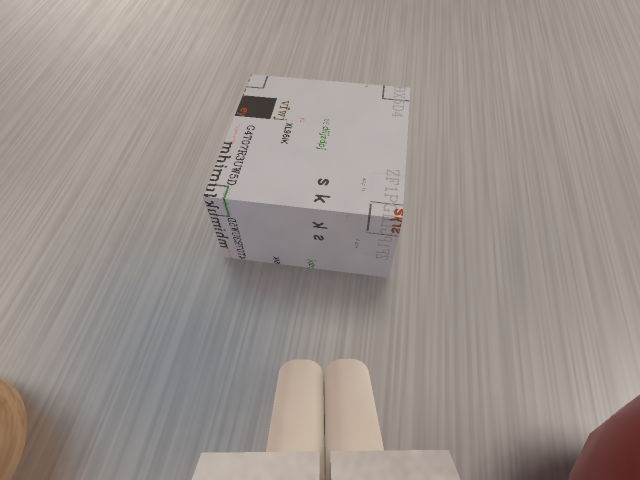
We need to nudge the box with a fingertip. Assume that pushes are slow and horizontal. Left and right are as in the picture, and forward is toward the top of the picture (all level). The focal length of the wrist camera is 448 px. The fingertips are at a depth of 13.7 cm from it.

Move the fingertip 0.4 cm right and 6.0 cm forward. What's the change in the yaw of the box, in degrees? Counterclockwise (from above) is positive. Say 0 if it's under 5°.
11

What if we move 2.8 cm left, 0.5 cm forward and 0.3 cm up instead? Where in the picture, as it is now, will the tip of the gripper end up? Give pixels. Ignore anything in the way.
(231, 354)
